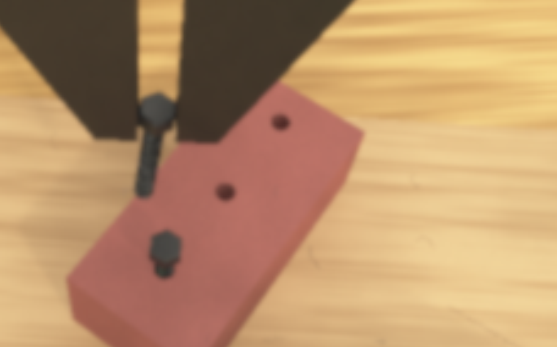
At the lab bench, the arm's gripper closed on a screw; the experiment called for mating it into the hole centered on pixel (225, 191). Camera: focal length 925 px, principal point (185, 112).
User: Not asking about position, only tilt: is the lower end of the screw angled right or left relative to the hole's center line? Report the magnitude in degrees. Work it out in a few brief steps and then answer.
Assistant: Lower end at (143, 191)
20 mm back along its center line: (155, 120)
If it were straight, that would be at (144, 119)
The difference has a component of 11.5 px right
At about 7.74 px/mm, that's 11.5 / 7.74 = 1.5 mm
Its back end leans asin(1.5 / 20) = 4° that way, so its lower end points left
Final answer: left, 4°
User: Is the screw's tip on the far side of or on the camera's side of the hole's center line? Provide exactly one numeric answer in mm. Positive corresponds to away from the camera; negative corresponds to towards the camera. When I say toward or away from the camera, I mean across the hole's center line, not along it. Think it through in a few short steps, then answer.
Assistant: Lower end at (143, 191), hole at (225, 191)
Gap along the axis ≈ 11.9 mm
Pushed straight in, it lands at (142, 226)
Its miss has a component of 42.5 px towards the camera
Scale that way ≈ 5.6 px/mm
Offset = 42.5 / 5.6 = 7.6 mm
Final answer: -7.6
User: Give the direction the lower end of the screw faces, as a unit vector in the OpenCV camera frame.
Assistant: [-0.12, 0.53, 0.84]
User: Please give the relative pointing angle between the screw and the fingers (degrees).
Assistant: 5°
